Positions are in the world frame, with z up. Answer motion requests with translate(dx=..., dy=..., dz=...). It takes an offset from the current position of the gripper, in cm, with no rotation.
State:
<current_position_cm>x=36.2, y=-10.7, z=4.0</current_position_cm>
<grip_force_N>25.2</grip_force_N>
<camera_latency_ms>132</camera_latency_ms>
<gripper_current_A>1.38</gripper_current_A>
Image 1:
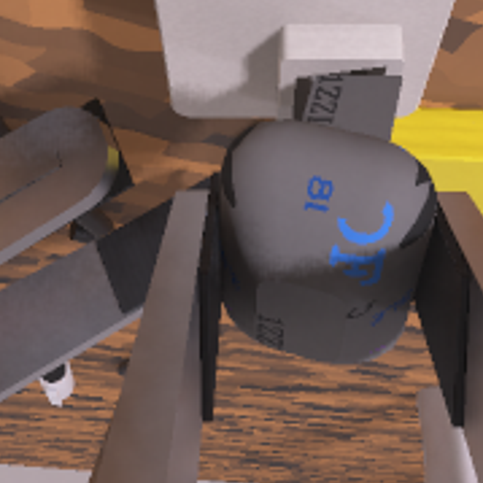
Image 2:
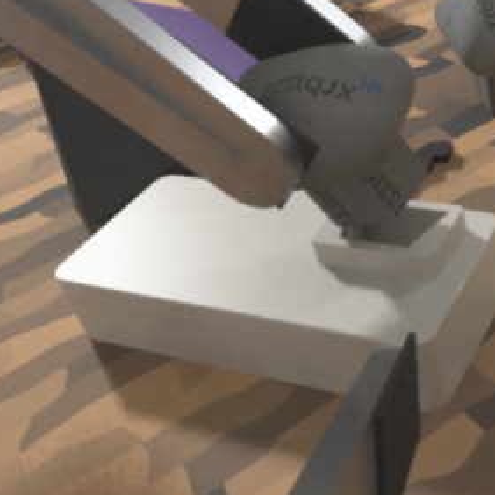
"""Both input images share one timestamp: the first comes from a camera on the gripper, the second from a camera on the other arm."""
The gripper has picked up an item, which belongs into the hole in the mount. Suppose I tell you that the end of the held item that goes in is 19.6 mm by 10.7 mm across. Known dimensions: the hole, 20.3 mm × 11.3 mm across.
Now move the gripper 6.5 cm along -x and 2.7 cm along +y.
translate(dx=-6.5, dy=2.7, dz=0.0)
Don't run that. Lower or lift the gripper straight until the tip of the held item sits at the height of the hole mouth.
translate(dx=0.0, dy=0.0, dz=-0.3)
